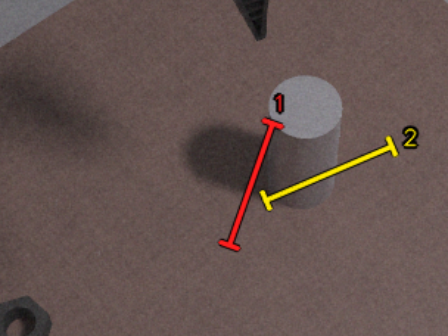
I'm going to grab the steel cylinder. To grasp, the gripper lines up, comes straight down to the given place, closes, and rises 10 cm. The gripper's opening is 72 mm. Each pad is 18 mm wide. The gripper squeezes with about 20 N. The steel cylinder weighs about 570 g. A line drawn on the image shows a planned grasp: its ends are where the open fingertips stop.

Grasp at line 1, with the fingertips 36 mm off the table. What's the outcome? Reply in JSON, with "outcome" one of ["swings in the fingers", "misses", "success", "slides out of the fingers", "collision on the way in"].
{"outcome": "collision on the way in"}
